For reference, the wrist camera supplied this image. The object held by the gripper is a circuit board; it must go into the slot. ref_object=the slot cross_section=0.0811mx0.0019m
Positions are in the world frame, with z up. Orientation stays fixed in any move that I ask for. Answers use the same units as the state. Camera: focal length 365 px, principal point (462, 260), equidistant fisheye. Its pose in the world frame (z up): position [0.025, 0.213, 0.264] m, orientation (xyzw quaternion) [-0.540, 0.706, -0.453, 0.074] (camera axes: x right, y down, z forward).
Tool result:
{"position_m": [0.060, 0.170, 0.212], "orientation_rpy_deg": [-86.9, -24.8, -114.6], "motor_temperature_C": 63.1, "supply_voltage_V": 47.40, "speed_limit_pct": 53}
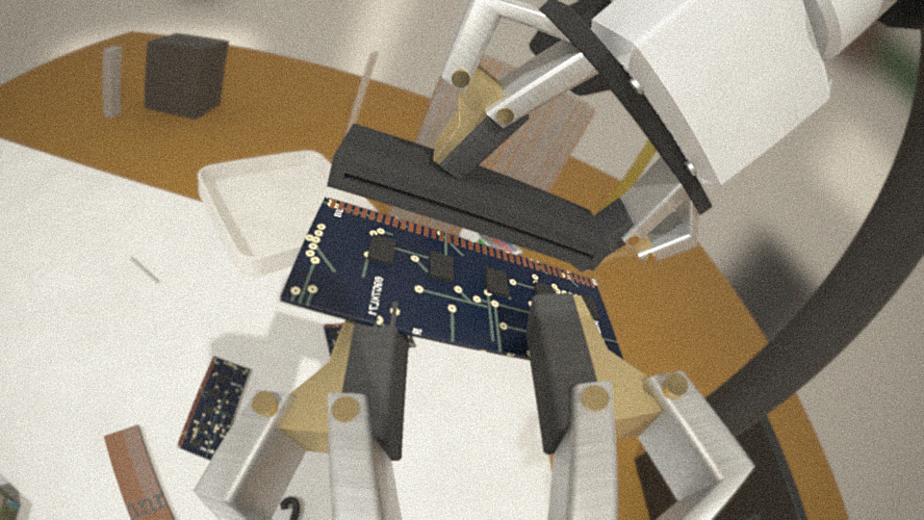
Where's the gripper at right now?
[0.060, 0.170, 0.212]

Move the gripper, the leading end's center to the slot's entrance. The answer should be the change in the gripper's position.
[0.009, -0.006, 0.002]

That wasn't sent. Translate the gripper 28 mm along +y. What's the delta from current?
[0.000, 0.028, 0.000]
